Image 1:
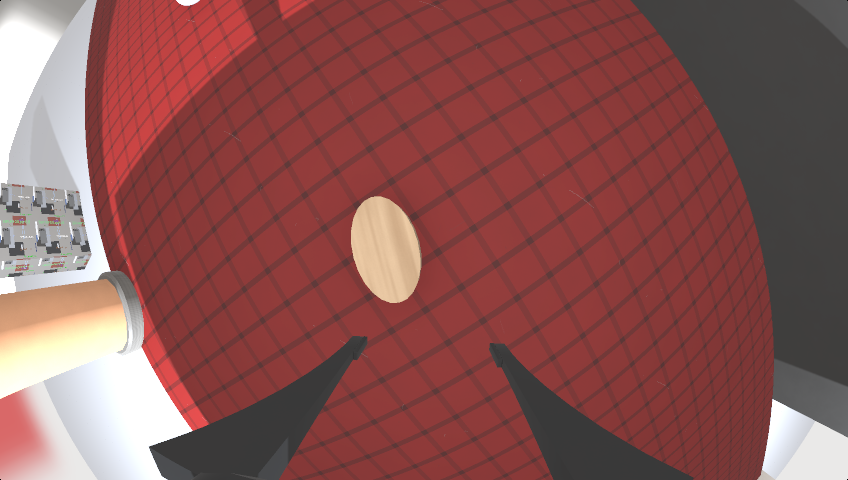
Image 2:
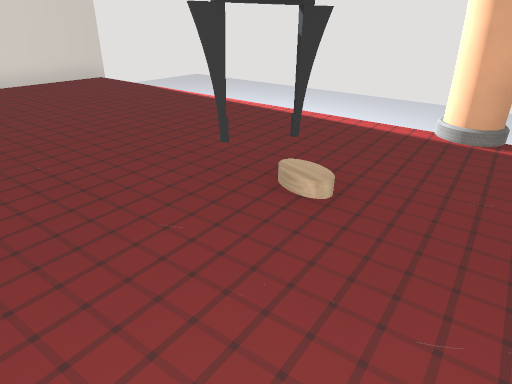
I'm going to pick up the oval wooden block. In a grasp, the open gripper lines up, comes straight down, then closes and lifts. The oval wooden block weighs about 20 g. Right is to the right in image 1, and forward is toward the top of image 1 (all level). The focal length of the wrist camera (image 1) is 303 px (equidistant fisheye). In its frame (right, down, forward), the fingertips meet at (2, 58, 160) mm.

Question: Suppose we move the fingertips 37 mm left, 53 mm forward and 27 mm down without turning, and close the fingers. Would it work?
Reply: Yes.

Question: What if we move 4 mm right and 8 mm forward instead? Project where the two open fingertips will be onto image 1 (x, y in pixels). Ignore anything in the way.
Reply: (374, 326) and (497, 331)

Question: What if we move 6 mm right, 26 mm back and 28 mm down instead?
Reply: (387, 363) and (489, 367)
